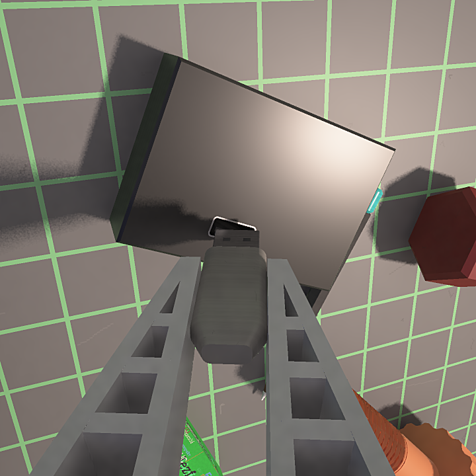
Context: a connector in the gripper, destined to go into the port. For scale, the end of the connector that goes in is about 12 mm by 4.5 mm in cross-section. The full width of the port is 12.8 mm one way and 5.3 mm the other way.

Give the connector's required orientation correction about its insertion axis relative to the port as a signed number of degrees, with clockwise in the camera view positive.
23°

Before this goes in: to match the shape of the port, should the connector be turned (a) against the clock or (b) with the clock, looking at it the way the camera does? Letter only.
b

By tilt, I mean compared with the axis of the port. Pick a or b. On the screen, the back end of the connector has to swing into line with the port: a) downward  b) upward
b

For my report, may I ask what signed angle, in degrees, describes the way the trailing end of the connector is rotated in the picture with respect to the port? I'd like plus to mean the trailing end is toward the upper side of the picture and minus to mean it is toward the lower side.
-4°

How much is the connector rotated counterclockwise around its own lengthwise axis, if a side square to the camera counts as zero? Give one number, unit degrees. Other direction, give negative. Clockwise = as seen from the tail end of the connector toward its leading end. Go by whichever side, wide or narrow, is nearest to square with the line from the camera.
4

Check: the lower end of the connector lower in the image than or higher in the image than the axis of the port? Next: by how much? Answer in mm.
0.0 mm

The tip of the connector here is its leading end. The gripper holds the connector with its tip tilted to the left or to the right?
The tip is tilted to the right.
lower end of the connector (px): (237, 236)
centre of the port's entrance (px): (232, 231)
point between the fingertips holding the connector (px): (234, 273)
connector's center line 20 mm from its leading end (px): (234, 276)
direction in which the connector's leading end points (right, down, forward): [0.03, -0.47, 0.88]
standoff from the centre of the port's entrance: 4.0 mm
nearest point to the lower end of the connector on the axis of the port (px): (236, 236)
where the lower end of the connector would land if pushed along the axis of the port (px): (233, 231)
